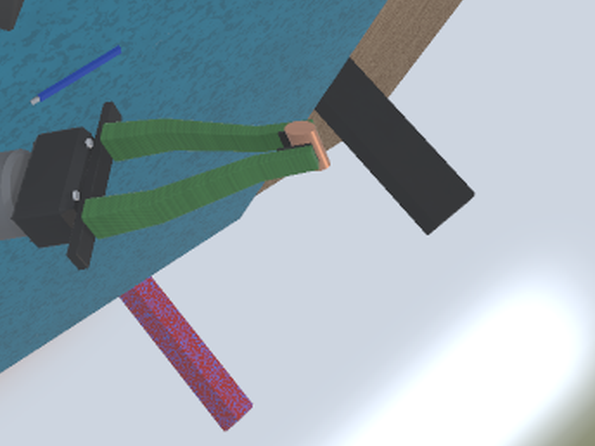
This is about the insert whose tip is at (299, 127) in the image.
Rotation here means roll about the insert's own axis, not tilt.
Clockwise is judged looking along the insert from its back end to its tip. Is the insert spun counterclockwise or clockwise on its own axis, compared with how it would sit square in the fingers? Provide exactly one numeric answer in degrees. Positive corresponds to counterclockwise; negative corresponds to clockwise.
+12.5
